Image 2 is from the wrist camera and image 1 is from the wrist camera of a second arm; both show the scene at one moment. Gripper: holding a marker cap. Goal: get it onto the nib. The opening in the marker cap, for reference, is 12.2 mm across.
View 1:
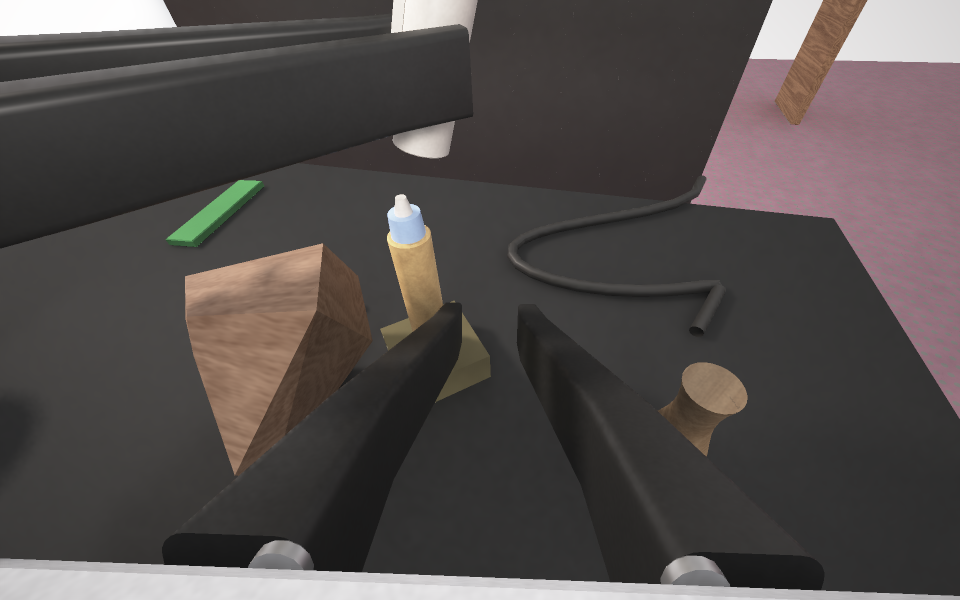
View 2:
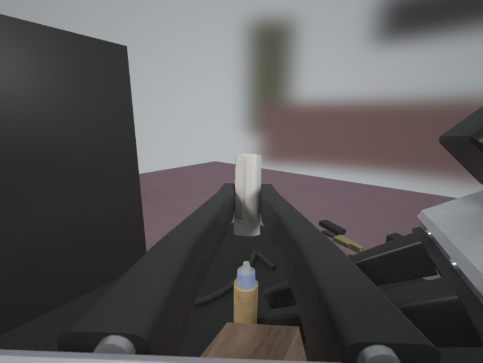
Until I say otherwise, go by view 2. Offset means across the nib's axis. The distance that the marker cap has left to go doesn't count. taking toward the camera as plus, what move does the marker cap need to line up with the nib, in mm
+8.3 mm

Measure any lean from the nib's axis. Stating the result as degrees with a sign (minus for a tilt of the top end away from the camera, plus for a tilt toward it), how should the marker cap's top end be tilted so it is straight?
+18°
